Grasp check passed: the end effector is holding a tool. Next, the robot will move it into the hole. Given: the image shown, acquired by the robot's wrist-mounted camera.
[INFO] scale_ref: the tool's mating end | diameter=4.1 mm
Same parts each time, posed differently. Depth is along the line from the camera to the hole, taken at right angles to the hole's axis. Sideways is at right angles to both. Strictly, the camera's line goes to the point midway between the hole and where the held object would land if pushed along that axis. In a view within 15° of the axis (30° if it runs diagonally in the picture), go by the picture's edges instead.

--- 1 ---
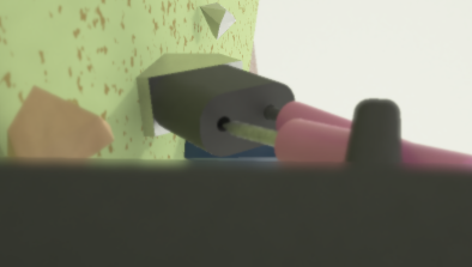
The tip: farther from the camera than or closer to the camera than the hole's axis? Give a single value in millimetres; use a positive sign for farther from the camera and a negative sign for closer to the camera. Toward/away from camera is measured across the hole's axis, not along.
-1.3

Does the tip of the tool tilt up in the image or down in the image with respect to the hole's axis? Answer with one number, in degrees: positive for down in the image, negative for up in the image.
6
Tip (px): (223, 125)
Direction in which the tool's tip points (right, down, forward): [-0.70, -0.16, 0.70]

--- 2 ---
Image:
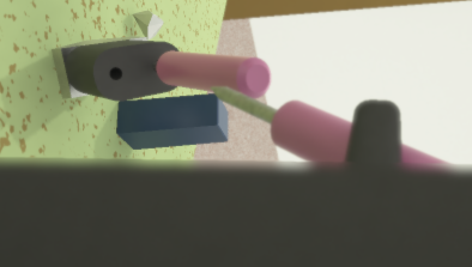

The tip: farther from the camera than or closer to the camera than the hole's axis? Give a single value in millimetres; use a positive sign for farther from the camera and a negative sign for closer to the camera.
-1.0

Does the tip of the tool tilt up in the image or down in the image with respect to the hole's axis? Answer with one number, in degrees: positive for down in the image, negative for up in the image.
-10

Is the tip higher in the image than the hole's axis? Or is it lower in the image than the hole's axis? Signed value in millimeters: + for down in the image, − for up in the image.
-0.2
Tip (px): (211, 87)
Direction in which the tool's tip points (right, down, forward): [-0.73, -0.32, 0.60]

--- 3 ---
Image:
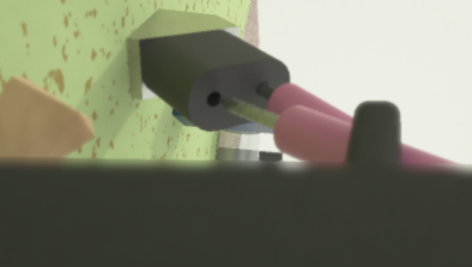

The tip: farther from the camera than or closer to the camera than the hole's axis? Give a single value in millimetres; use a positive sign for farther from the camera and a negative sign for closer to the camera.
1.0

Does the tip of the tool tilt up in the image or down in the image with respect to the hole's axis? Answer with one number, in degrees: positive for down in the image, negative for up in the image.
7

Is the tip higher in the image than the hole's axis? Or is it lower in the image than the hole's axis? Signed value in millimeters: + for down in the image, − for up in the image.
-0.8
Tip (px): (219, 99)
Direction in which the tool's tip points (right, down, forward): [-0.71, -0.27, 0.65]

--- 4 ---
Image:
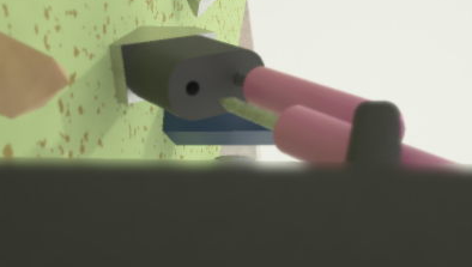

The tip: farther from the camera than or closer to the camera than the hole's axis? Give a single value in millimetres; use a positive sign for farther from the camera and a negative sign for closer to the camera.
0.0

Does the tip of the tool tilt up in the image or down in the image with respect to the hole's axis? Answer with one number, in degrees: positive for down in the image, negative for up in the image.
0

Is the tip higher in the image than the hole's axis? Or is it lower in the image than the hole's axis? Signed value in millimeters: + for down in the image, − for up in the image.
0.0
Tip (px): (219, 99)
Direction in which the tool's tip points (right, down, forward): [-0.71, -0.27, 0.65]

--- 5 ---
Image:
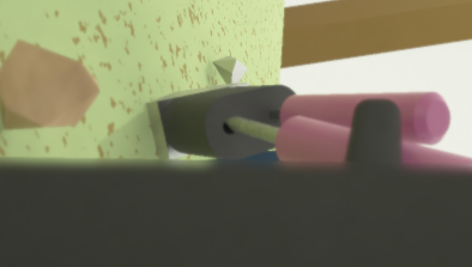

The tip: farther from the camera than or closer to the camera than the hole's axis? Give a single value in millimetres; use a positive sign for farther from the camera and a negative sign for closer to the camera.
-3.1

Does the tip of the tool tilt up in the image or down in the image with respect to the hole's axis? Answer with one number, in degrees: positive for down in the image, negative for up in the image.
-8

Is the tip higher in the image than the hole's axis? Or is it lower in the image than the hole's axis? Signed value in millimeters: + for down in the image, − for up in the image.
-1.7
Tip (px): (225, 120)
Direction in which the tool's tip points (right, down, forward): [-0.69, -0.18, 0.70]

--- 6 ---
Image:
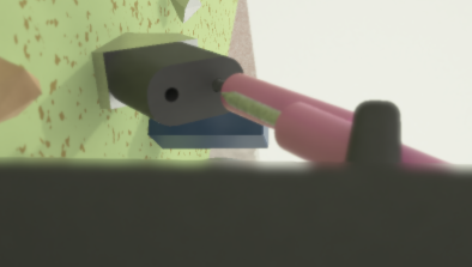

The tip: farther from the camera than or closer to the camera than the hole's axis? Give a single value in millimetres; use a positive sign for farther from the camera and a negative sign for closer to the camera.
0.5

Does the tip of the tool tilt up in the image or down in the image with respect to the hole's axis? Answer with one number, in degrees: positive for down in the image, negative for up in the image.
-2

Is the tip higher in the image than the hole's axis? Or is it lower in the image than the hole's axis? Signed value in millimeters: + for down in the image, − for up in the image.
-6.0
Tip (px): (221, 93)
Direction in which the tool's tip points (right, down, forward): [-0.69, -0.30, 0.66]

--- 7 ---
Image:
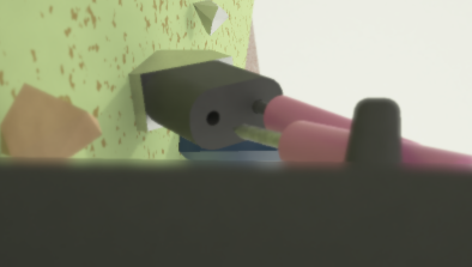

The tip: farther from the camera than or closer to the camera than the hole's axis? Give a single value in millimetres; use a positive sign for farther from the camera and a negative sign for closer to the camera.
1.1

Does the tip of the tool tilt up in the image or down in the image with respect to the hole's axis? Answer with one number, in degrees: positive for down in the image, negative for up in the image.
5

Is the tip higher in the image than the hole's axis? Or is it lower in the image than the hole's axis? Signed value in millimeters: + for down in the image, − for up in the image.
0.3
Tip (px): (233, 128)
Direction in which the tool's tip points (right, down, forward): [-0.66, -0.15, 0.74]

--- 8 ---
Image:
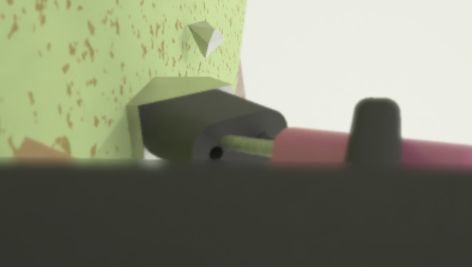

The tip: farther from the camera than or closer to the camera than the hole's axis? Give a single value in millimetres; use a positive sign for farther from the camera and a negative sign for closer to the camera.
-2.2

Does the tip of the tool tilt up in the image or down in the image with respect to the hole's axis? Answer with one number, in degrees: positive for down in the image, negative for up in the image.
9

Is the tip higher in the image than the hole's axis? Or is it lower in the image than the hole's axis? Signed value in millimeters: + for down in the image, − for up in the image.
-3.2
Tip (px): (216, 140)
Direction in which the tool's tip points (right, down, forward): [-0.73, -0.09, 0.68]
